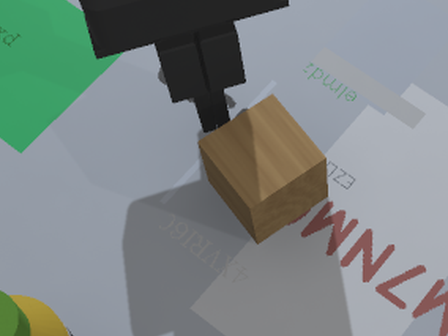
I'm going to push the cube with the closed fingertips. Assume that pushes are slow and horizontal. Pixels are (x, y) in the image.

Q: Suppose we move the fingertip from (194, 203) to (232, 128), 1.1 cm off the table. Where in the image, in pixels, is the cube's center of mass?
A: (265, 170)

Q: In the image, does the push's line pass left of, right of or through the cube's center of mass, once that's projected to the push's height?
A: Left of it

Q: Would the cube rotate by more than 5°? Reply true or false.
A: true
